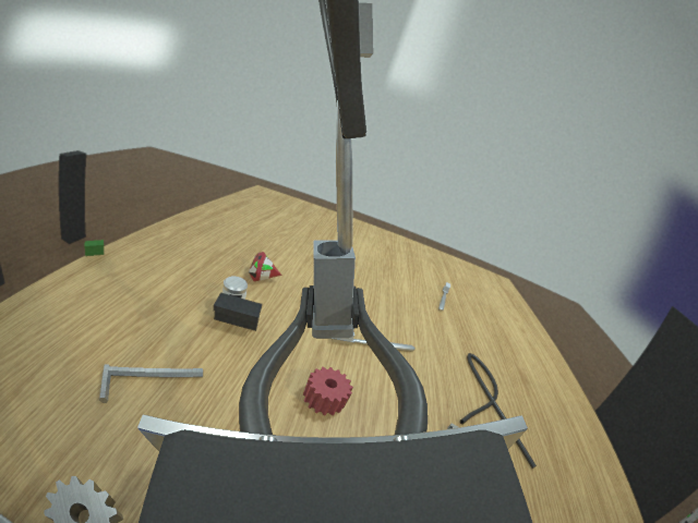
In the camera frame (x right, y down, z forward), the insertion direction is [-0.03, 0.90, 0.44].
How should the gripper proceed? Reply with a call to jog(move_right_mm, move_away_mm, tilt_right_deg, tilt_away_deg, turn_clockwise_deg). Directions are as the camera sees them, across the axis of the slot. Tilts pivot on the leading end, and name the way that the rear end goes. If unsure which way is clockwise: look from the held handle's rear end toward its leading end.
jog(-5.4, 2.7, 3, 2, -2)

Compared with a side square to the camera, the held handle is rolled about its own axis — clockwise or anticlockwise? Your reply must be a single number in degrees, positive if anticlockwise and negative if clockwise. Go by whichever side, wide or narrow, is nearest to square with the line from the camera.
2.6
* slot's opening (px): (333, 248)
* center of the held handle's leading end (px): (345, 250)
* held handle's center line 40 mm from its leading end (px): (344, 160)
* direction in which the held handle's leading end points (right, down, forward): [0.02, 0.88, 0.48]
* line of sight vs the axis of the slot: 65.9 degrees

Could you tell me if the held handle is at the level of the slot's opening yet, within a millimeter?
yes
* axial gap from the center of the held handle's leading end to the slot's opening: 0 mm
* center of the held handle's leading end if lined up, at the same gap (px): (333, 248)
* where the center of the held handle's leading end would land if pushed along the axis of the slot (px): (345, 251)
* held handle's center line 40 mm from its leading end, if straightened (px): (348, 160)
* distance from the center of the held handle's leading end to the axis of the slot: 6 mm
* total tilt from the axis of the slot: 3.5 degrees
